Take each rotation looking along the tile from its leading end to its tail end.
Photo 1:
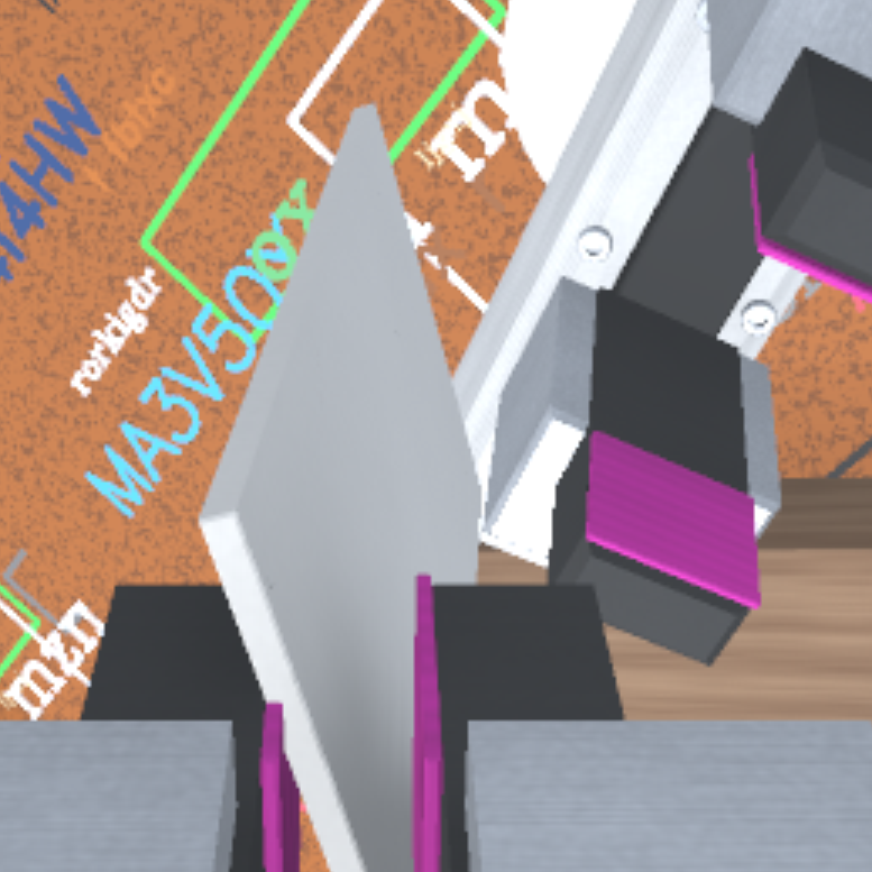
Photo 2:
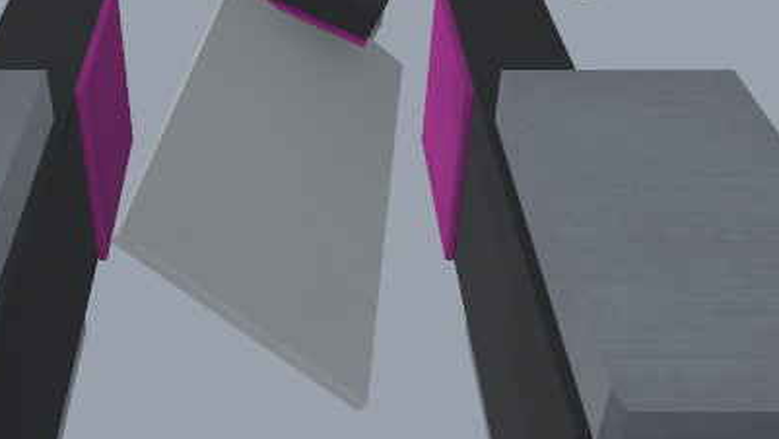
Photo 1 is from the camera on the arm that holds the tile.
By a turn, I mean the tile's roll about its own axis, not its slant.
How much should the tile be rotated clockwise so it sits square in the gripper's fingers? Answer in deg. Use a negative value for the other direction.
-16
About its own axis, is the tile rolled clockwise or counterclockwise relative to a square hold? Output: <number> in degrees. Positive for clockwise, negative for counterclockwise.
16
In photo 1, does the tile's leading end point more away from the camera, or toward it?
away
